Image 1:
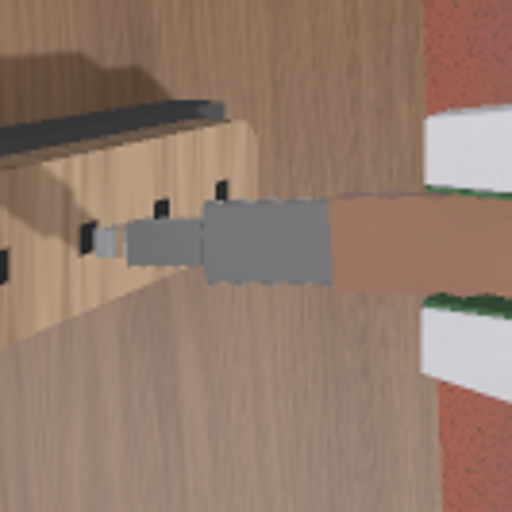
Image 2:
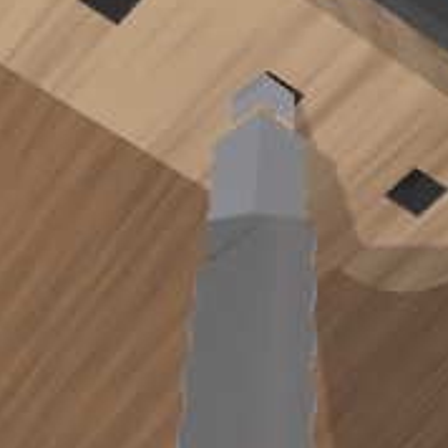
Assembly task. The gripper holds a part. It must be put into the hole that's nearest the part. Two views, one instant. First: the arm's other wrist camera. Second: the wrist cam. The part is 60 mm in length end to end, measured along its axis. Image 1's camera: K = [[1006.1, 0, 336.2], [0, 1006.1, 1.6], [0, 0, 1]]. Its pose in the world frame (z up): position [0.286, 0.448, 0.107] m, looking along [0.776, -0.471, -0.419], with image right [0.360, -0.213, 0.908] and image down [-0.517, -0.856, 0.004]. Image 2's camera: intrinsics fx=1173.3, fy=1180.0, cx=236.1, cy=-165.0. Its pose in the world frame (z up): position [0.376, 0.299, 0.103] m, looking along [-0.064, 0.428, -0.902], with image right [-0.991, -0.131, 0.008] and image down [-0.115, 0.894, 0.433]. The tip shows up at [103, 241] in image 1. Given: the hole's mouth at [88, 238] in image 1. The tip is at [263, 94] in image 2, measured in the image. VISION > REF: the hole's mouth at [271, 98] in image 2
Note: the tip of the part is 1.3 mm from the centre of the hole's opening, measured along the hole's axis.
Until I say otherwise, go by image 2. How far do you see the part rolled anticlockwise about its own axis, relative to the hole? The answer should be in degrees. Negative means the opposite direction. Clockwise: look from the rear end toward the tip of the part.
-4
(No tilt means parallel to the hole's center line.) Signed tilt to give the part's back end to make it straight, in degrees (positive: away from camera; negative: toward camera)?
-4°
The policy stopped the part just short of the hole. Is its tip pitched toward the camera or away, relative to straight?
Its tip is pitched toward the camera.
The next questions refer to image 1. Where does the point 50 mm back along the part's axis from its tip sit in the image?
[450, 240]
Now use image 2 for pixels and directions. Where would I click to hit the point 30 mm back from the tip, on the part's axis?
[245, 416]
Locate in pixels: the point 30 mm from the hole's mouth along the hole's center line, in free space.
[287, 391]
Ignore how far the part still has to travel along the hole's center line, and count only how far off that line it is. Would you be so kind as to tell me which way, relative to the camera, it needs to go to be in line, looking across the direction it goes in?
Away from the camera
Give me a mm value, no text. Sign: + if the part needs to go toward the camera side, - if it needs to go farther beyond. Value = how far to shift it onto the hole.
-1.5
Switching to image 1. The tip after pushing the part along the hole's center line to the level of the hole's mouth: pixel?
[95, 240]
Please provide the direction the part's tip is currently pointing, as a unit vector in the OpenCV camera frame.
[-0.90, 0.10, 0.41]
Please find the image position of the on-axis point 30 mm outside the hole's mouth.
[283, 262]
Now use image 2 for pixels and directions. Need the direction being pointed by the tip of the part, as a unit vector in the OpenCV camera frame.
[0.06, -0.50, 0.86]
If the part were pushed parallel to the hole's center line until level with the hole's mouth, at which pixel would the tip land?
[263, 84]
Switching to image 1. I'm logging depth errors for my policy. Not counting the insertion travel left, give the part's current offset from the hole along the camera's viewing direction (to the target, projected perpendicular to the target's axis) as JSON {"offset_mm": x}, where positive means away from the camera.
{"offset_mm": 1.7}
